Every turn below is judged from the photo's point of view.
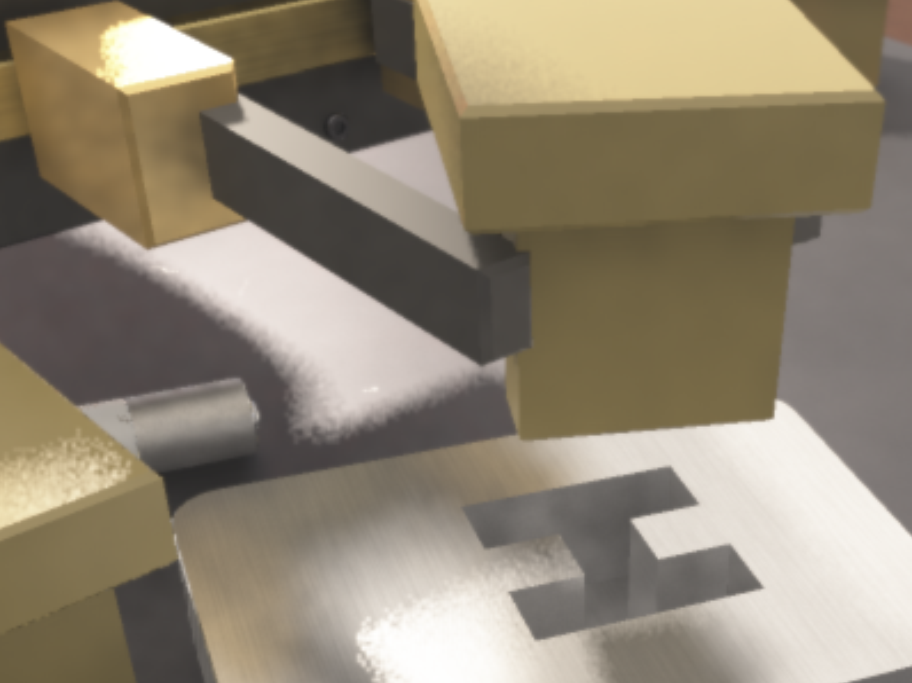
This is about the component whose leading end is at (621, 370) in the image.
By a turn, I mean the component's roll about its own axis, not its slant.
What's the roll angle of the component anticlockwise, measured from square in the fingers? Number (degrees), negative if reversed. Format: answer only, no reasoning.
-29
